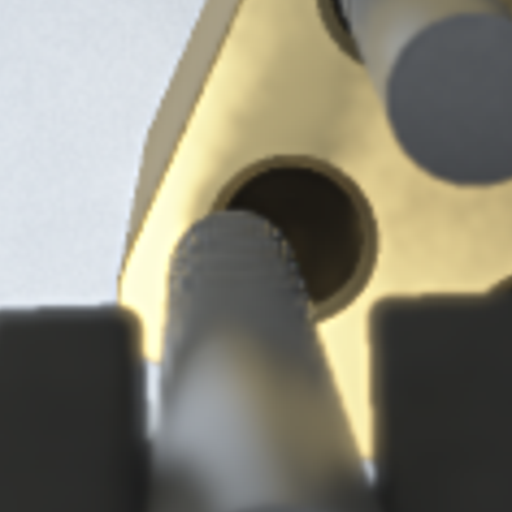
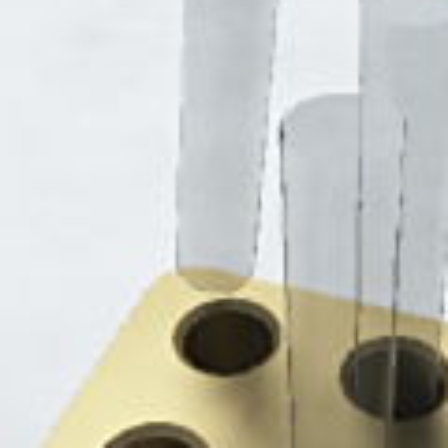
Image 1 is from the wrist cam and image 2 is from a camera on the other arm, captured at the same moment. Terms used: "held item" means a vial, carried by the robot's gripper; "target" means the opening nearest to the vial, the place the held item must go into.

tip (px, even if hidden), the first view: [231, 275]
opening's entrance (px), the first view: [291, 240]
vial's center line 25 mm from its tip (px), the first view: [237, 323]
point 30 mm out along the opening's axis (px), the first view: [303, 336]
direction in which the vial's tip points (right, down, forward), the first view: [0.03, 0.12, 0.99]
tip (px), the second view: [215, 268]
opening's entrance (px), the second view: [227, 335]
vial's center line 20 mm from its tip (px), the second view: [222, 152]
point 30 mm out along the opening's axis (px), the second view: [213, 161]
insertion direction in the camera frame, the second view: [0.02, 0.79, 0.61]
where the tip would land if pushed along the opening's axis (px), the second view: [218, 309]
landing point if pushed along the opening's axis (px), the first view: [231, 252]
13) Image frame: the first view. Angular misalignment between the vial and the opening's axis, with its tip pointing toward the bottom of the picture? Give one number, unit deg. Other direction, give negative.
+6.2
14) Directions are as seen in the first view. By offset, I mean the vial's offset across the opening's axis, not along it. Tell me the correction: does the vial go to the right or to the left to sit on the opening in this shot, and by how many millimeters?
To the right, 5.3 millimeters
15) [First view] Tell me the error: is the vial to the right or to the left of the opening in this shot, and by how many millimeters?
To the left, 5.3 millimeters
